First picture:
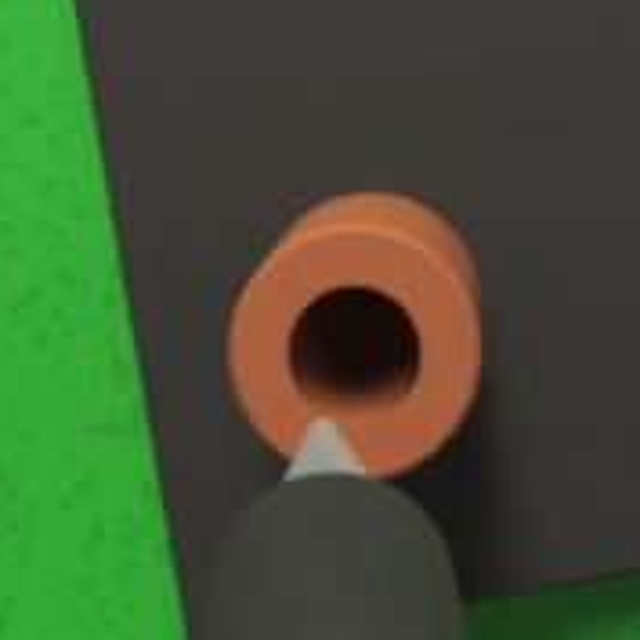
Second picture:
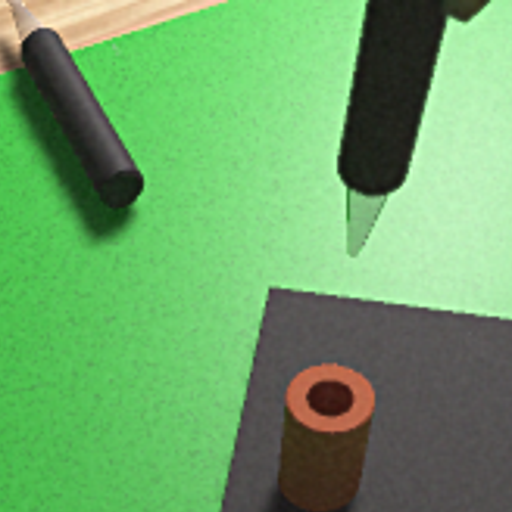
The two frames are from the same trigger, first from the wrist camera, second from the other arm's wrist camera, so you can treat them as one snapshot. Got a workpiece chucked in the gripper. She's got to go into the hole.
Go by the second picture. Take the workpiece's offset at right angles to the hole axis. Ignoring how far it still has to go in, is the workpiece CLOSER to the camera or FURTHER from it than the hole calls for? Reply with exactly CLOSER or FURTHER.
FURTHER

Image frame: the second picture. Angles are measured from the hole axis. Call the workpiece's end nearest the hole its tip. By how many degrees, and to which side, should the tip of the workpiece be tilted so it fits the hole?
2.6° to the right

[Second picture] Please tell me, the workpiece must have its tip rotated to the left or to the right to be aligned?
To the right.

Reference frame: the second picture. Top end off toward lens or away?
toward

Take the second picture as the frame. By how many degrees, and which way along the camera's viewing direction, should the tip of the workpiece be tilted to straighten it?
9.2° toward the camera

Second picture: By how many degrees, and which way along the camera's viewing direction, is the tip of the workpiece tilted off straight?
9.2° away from the camera
